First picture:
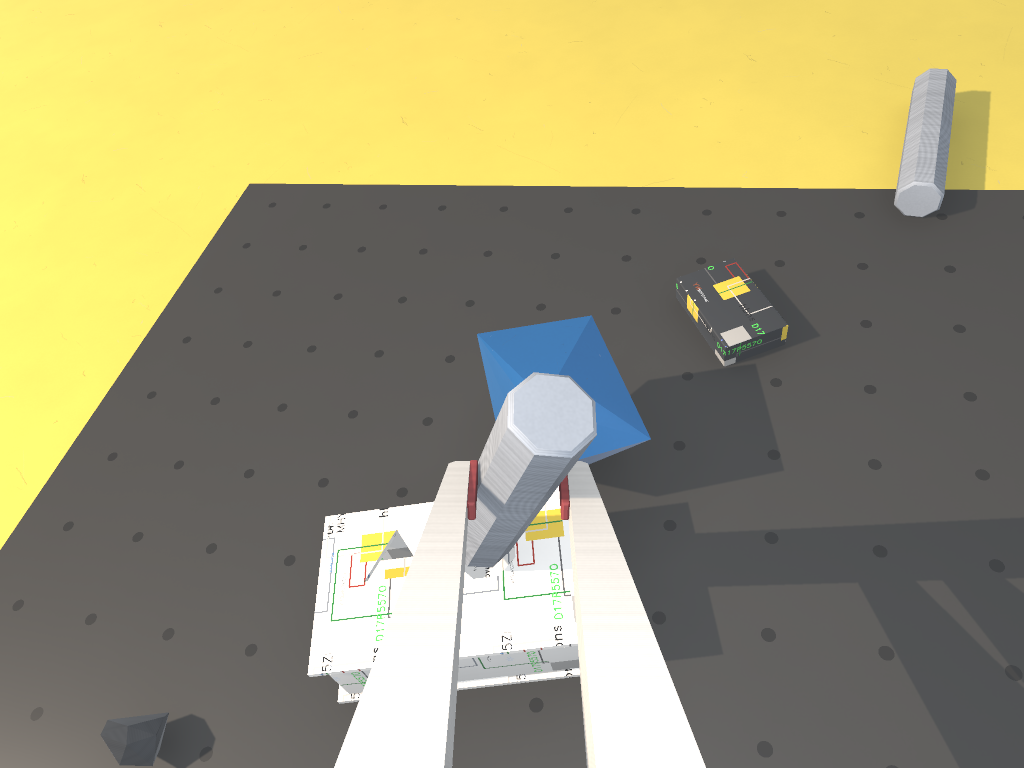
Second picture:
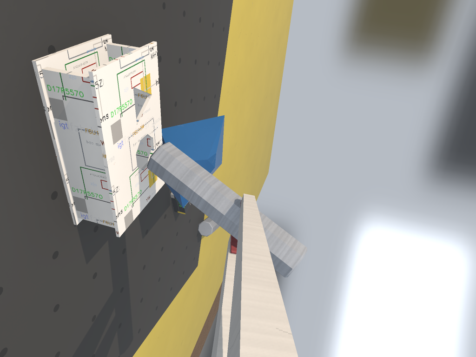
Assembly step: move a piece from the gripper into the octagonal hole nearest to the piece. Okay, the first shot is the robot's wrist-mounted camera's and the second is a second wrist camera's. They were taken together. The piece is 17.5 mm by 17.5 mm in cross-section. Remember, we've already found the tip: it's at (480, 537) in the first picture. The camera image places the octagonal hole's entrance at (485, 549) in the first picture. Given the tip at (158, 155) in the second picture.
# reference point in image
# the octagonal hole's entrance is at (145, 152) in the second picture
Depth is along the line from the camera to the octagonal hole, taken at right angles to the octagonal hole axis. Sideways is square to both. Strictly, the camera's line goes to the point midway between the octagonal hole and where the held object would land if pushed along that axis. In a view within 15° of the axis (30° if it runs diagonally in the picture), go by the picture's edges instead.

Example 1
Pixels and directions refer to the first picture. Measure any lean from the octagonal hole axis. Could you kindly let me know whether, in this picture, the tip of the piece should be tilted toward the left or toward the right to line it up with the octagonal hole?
The tip should be tilted toward the right.
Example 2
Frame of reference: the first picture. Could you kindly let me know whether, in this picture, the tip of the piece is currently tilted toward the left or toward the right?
The tip is tilted toward the left.
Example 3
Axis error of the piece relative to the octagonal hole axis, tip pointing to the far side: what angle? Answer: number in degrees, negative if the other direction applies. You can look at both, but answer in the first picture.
+19
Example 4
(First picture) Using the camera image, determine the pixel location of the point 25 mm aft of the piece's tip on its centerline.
(495, 512)
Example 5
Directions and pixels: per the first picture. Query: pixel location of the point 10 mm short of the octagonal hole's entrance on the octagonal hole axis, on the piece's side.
(478, 533)
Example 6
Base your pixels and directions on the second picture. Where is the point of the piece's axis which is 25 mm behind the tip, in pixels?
(195, 184)
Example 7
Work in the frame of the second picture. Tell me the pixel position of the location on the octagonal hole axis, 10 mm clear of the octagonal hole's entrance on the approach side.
(162, 156)
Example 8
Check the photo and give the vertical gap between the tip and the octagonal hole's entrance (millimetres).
7.8
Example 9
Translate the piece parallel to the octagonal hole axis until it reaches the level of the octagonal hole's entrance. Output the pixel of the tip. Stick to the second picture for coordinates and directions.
(145, 152)
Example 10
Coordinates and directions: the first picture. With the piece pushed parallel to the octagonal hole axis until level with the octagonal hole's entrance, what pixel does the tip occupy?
(485, 550)
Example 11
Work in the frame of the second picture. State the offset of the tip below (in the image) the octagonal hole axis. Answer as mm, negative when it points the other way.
+0.2
